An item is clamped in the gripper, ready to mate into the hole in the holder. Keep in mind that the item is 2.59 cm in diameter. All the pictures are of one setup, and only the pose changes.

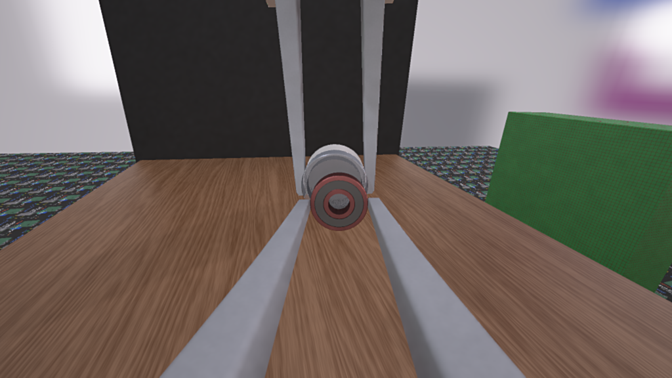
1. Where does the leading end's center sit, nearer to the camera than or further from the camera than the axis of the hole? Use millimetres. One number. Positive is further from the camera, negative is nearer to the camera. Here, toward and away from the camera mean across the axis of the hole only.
+5.7
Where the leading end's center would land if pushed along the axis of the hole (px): (339, 198)

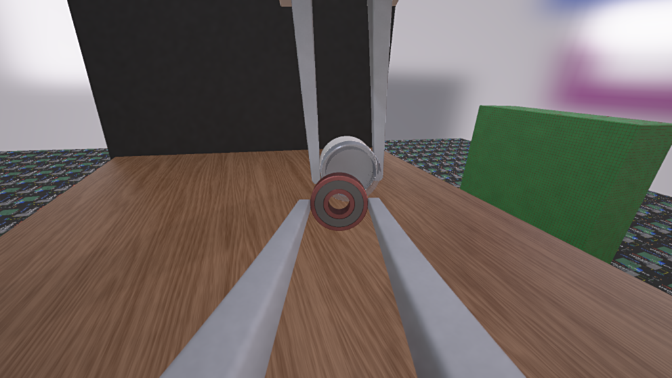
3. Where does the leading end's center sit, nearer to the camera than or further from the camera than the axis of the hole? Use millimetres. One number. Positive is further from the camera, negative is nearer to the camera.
+4.4
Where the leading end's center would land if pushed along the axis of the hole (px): (336, 187)

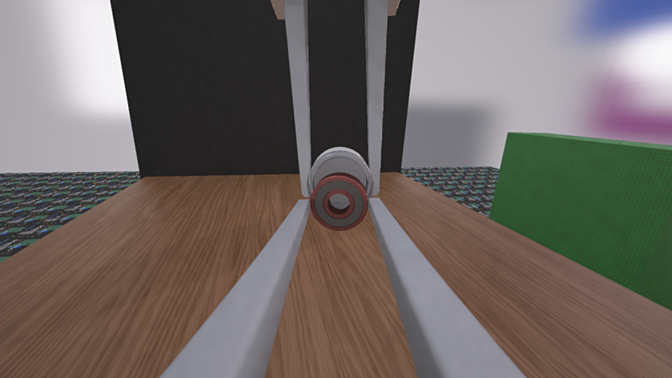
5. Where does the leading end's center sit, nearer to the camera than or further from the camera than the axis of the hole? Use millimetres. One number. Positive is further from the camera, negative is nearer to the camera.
+5.9
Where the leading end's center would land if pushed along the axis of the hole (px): (340, 197)

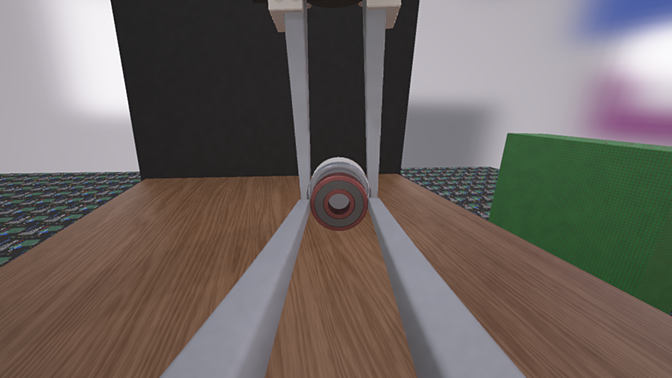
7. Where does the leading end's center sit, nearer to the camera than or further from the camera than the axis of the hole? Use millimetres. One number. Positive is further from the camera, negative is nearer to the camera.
0.0
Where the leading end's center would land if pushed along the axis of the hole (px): (339, 196)

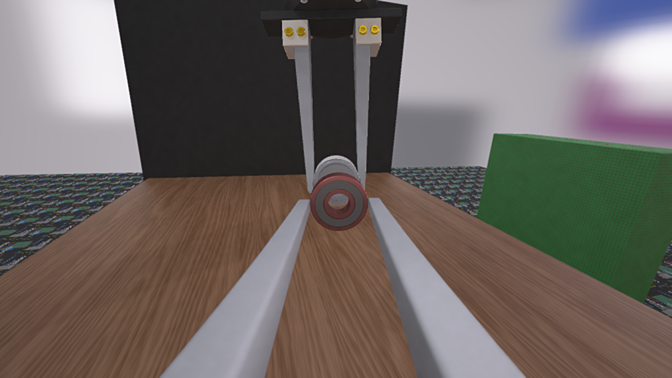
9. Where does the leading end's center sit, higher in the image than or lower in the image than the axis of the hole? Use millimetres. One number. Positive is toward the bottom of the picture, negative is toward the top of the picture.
-5.5
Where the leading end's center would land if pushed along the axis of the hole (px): (336, 176)

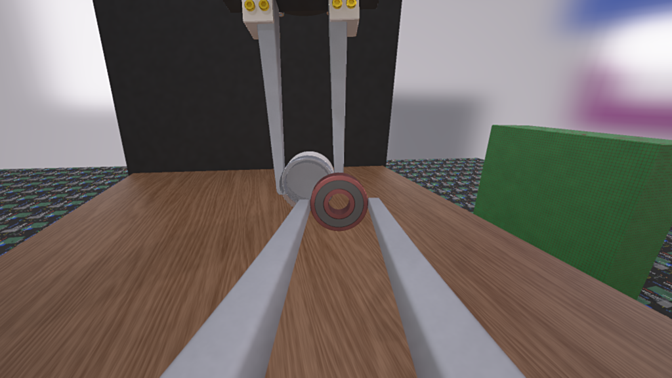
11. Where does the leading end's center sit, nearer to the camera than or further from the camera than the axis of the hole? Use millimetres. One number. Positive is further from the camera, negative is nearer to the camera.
-2.4
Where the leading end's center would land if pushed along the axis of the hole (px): (337, 184)

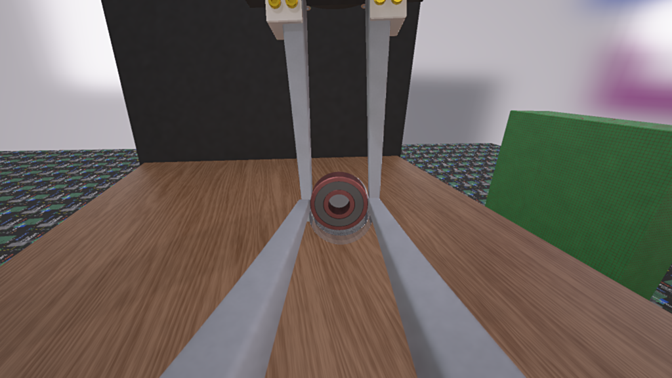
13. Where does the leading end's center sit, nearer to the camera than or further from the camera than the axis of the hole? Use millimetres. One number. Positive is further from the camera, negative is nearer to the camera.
-11.0
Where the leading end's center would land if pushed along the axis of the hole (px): (339, 196)

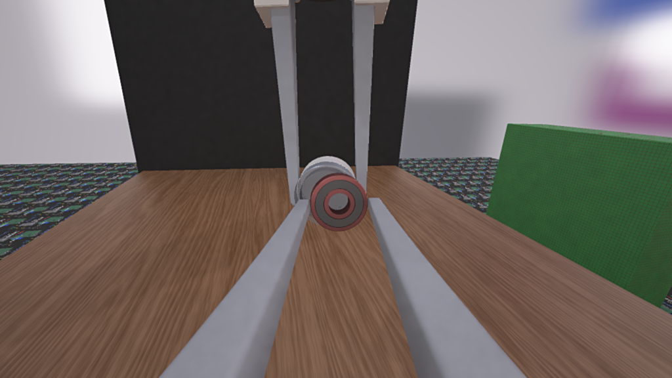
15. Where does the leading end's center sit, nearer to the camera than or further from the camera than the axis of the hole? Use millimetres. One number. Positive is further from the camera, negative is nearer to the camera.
-0.4
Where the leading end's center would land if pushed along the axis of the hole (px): (337, 196)
